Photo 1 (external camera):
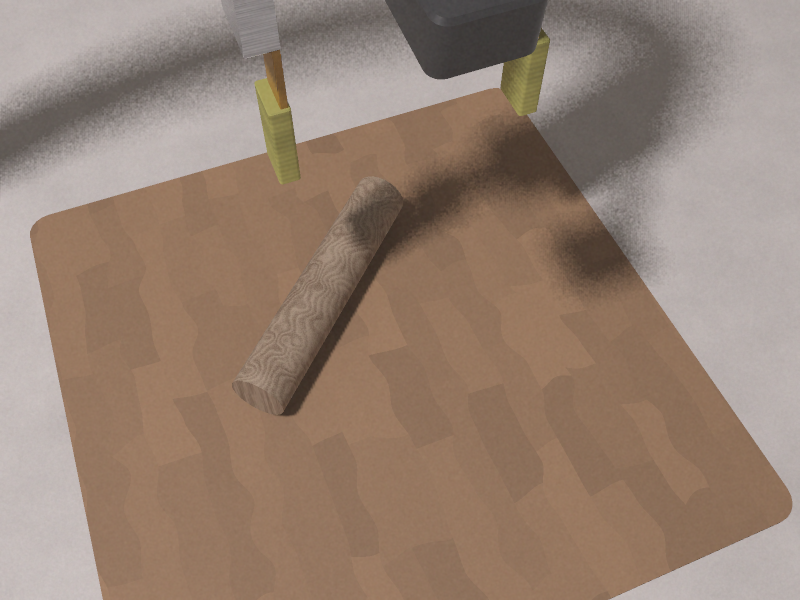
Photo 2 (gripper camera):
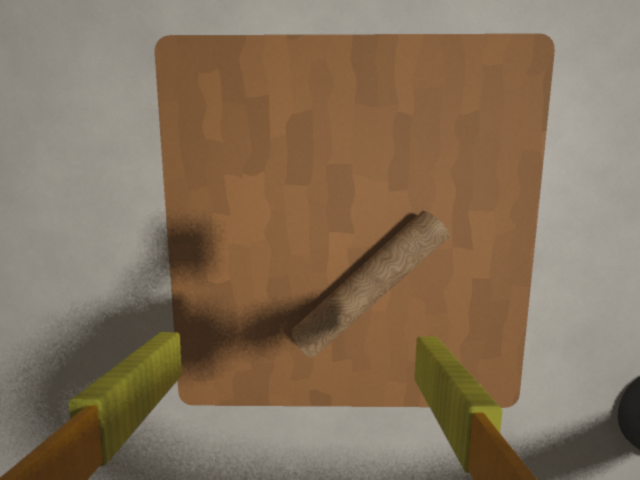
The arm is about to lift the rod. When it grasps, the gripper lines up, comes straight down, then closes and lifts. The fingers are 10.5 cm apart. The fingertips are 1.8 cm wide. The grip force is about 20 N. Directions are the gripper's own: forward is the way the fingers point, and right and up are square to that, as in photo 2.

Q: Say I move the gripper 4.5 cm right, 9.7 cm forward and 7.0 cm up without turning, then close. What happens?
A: A finger catches its edge, and pushes it aside.

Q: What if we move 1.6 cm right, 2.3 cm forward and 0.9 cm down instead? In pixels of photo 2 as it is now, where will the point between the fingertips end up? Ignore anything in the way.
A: (331, 348)

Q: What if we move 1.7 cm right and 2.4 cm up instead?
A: (335, 306)

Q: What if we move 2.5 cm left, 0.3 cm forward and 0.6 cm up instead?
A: (243, 338)

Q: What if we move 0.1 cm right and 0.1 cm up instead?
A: (299, 353)

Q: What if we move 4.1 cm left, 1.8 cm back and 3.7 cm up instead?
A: (179, 286)

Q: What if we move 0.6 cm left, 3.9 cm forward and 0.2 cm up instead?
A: (294, 315)

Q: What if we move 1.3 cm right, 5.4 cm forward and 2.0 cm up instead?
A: (325, 280)
